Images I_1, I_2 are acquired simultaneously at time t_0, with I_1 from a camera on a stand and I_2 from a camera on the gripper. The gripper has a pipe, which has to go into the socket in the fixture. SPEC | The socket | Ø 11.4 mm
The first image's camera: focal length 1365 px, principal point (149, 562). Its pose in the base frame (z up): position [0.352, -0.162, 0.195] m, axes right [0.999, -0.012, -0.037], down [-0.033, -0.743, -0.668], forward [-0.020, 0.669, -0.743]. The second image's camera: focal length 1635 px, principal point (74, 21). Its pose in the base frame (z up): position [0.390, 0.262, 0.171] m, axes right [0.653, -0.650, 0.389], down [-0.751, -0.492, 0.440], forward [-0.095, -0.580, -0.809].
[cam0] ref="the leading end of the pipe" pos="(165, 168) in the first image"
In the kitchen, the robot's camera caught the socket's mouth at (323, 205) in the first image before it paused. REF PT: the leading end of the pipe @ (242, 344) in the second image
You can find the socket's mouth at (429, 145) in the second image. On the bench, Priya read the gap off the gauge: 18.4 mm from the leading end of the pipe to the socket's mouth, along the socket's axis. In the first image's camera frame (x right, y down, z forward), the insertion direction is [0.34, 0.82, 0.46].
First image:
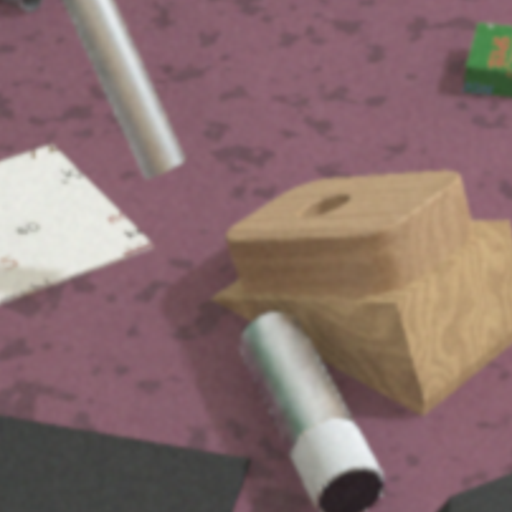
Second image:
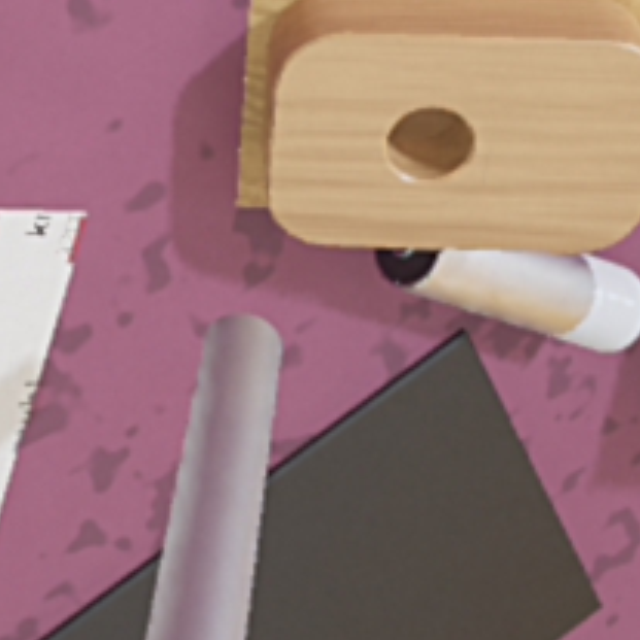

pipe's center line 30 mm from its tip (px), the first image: (105, 39)
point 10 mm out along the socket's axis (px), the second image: (440, 188)
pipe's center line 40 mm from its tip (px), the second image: (204, 582)
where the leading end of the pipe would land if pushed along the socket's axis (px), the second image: (236, 257)
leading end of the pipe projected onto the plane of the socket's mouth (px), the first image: (192, 245)

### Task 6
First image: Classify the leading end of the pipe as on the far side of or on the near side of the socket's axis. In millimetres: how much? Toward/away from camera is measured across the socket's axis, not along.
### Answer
far side, 5.9 mm

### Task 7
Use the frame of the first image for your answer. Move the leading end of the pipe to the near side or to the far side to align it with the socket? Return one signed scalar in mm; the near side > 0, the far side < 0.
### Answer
5.9

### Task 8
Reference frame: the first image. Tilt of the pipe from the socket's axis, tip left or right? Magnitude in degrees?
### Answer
right, 5 degrees

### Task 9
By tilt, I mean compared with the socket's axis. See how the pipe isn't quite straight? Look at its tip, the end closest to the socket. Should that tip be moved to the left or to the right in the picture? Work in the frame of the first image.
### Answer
Left

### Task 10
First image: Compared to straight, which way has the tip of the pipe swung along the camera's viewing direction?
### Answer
Toward the camera
